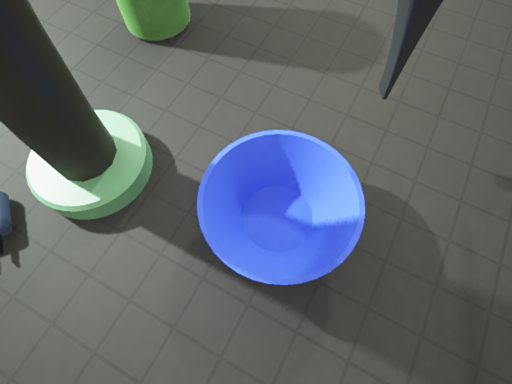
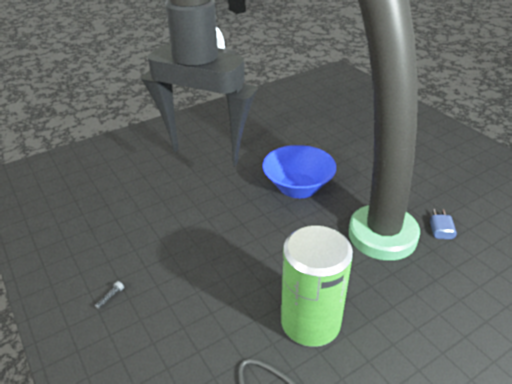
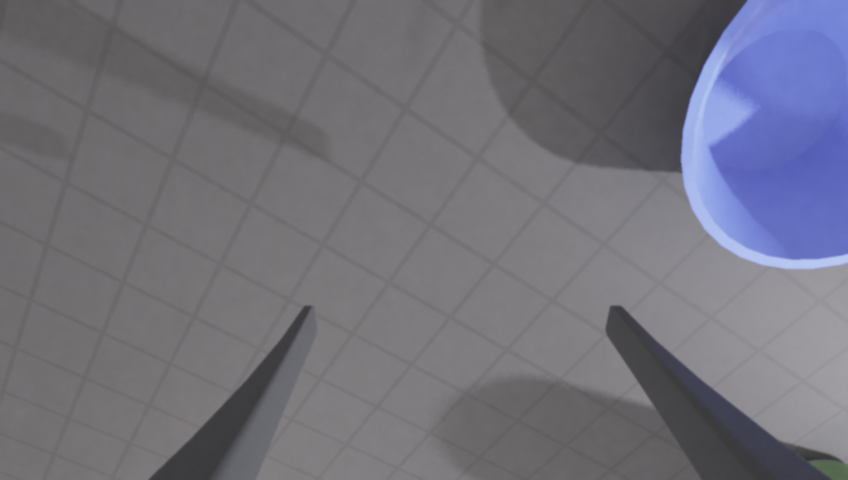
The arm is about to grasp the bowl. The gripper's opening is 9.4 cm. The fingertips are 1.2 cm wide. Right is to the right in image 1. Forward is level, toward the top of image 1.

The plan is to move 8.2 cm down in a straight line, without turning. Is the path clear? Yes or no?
No
